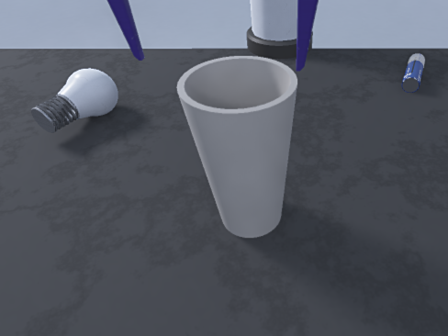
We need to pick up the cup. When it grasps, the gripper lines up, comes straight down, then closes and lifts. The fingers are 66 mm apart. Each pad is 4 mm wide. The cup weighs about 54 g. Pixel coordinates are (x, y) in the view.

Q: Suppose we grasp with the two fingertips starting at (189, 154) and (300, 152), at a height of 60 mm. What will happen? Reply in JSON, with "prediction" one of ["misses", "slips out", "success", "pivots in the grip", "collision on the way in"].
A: {"prediction": "success"}
